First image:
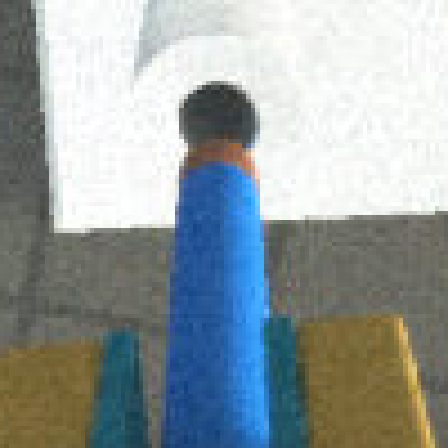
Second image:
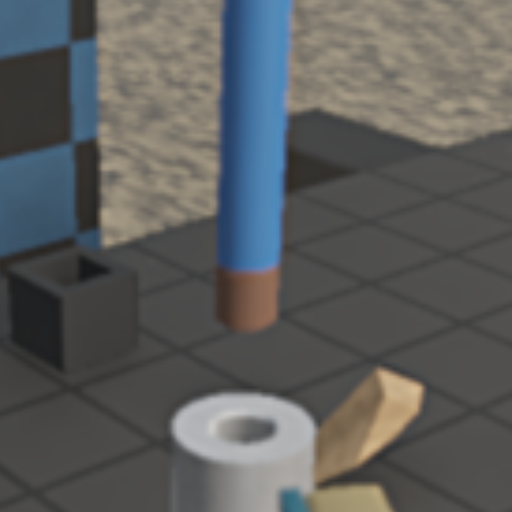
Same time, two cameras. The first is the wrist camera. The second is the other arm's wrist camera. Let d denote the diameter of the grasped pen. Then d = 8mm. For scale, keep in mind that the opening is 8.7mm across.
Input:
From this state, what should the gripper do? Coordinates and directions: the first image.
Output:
Shift the grasped pen 0.7 mm towards the camera. Then push it straight in.

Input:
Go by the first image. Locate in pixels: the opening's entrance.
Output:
[216, 123]

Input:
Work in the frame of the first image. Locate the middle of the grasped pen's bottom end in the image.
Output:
[218, 174]

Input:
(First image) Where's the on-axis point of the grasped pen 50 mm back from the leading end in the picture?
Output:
[218, 371]

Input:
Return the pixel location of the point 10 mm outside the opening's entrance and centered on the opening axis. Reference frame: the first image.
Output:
[216, 150]

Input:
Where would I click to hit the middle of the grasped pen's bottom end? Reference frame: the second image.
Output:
[245, 322]

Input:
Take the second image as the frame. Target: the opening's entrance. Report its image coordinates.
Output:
[243, 427]

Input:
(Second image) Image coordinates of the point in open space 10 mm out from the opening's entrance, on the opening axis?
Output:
[246, 361]

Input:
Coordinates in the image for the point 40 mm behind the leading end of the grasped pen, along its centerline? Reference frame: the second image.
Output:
[255, 8]

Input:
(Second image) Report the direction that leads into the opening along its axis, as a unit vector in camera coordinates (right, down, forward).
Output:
[0.01, 0.86, 0.52]

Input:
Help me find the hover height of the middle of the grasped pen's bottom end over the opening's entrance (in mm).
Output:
16.1 mm

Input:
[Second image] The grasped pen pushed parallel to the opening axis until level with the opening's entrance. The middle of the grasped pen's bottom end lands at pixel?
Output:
[241, 429]

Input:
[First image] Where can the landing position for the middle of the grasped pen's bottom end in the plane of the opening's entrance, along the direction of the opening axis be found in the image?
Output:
[217, 130]
